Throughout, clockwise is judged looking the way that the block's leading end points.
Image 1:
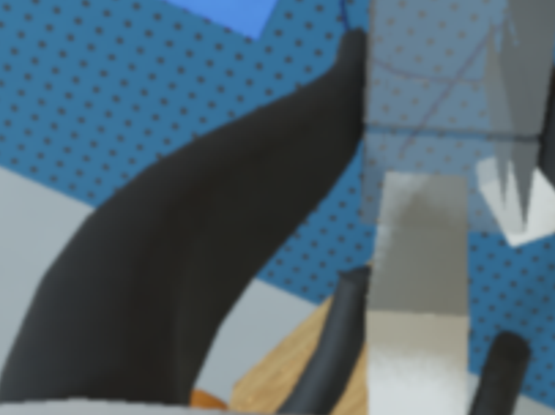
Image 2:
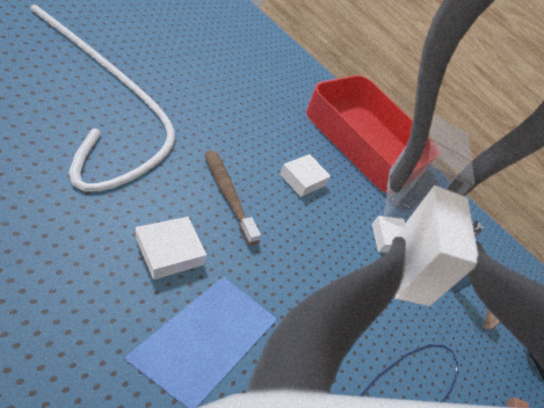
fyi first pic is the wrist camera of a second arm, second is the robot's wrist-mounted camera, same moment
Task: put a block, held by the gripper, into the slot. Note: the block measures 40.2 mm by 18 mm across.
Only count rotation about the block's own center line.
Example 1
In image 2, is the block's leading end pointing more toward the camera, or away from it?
away

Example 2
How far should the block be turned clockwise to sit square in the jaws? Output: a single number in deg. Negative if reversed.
-25

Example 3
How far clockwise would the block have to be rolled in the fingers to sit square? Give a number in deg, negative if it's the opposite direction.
-25
